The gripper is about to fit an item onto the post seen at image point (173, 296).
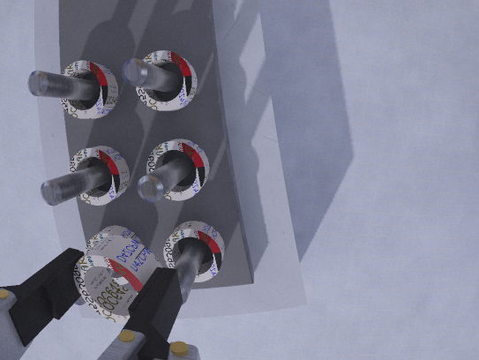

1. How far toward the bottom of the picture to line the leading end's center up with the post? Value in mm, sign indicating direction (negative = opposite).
14.9

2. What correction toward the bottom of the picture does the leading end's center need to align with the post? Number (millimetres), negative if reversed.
14.9

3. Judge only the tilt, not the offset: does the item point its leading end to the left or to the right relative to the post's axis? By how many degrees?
right, 8.5°

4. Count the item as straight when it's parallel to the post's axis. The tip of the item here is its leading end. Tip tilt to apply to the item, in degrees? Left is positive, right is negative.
+8.5°

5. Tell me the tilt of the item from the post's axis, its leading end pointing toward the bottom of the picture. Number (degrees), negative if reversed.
-11.5
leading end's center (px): x=129, y=269
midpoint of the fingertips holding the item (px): x=122, y=275
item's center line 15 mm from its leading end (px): x=112, y=289
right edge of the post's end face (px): x=182, y=297
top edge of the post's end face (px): x=172, y=289
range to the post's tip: 18.1 cm
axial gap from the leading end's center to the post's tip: 9.2 mm
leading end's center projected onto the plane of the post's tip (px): x=135, y=261
